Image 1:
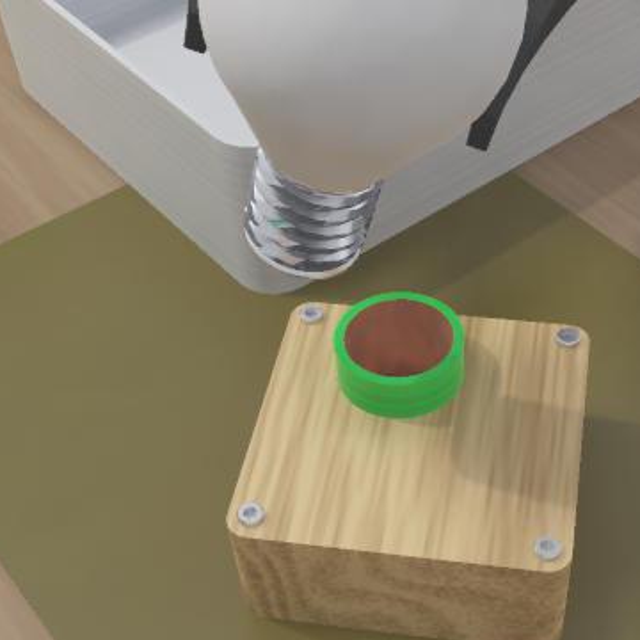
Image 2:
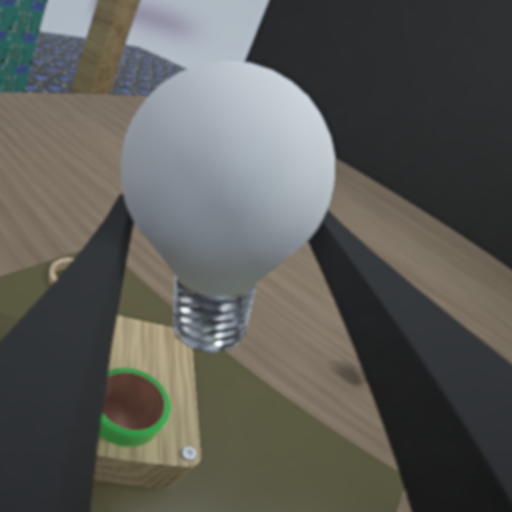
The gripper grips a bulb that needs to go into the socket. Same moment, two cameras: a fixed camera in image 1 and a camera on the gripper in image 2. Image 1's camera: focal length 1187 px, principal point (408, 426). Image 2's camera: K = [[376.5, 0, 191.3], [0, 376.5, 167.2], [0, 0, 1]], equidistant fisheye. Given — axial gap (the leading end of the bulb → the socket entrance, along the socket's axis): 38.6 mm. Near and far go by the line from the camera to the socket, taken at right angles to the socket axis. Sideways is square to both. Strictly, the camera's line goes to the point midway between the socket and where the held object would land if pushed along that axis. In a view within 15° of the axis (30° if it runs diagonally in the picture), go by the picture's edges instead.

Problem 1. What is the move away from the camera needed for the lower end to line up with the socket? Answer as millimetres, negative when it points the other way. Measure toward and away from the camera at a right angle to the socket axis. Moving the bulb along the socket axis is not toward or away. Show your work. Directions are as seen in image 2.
Image 2: lower end at (209, 327), socket at (131, 400)
Image 1: lower end at (302, 236), socket at (398, 336)
Let g be the gap along the axis, d the offset away from image 2's camera, and s the offset to the right in image 2
s ≈ 11.5 mm
In image 2 it looks 34.5 mm out along the axis: 0.53 g + 0.84 d - 0.06 s = 34.5
In image 1 it looks 22.0 mm out along the axis: 0.71 g - 0.58 d + 0.4 s = 22.0
Solving: g = 38.8 mm, d = 17.4 mm
=> -17.4

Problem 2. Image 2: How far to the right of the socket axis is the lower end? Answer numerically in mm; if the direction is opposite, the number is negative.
11.5

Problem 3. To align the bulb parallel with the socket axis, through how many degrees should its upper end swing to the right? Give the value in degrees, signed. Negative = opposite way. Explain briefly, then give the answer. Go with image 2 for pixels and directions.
Lower end at (209, 327)
50 mm back along its center line: (224, 199)
If it were straight, that would be at (274, 209)
The difference has a component of 49.5 px to the left
At about 3.59 px/mm, that's 49.5 / 3.59 = 13.8 mm
Its upper end leans asin(13.8 / 50) = 16° that way, so its lower end points to the right
=> 16
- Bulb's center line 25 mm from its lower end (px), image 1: (325, 147)
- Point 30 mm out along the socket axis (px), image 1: (394, 240)
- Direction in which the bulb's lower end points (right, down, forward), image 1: [-0.25, 0.57, 0.78]
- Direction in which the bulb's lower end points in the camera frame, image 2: [-0.06, 0.93, 0.37]
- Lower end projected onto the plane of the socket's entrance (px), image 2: (174, 384)
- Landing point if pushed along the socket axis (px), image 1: (317, 363)

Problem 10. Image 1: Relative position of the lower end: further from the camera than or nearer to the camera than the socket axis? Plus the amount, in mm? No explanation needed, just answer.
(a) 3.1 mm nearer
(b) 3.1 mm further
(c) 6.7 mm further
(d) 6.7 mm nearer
d

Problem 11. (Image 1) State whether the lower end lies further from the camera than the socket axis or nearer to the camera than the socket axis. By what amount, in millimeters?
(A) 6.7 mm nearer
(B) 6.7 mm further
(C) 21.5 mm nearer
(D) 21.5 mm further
A

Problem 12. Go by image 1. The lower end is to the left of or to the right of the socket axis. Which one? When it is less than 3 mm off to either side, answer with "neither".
Left
